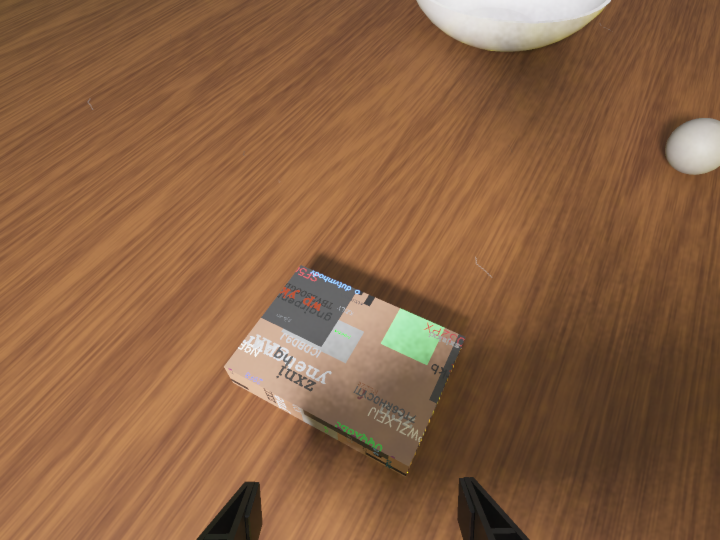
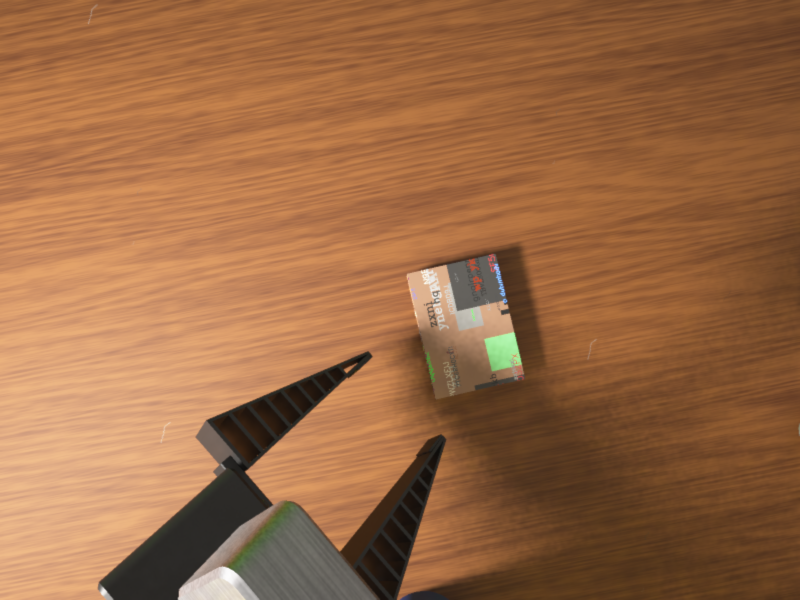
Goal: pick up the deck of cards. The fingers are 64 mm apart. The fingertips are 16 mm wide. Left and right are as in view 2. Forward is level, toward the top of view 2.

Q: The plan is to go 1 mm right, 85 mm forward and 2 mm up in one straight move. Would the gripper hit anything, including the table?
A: No.
